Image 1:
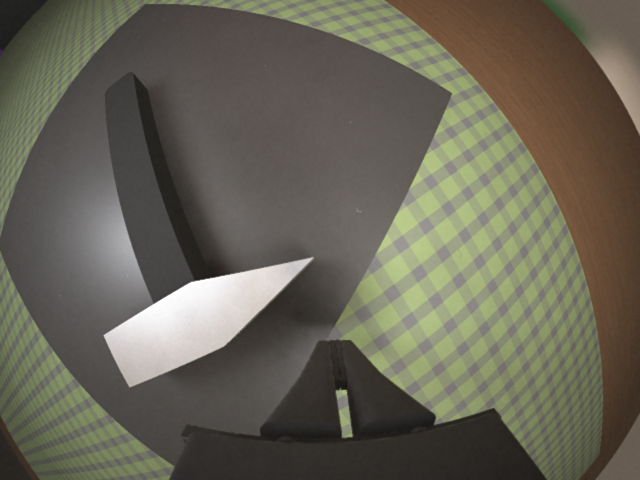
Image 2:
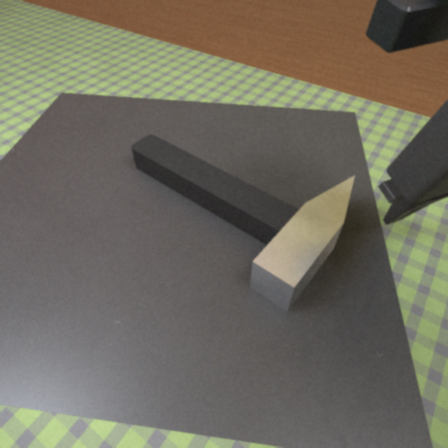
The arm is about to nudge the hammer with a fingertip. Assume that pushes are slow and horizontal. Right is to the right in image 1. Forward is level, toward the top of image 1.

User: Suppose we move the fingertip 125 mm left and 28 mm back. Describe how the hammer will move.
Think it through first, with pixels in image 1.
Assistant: The push goes from [334, 344] to [126, 367].
In image 1, it goes mostly left.
The center of mass is at [182, 310].
The push's line passes below the center of mass.
Pushing left, below the center of mass, turns it clockwise.
Answer: It slides, and turns clockwise by about 10° (seen from above).
